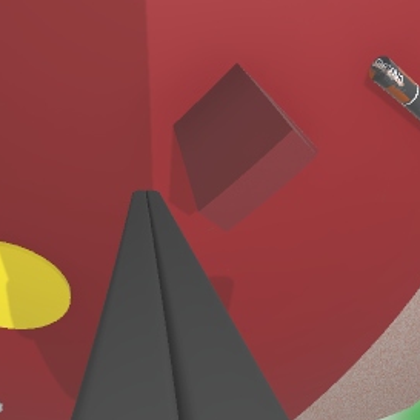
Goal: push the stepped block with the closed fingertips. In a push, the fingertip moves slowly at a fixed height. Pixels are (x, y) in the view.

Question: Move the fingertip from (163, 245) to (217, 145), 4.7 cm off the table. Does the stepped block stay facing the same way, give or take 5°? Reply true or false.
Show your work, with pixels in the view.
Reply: In the view, it goes mostly up.
The center of mass is at (244, 142). Projected to the push's height, it's at (258, 166).
The push's line passes left of the center of mass.
Pushing up, left of the center of mass, turns it clockwise.
Answer: false
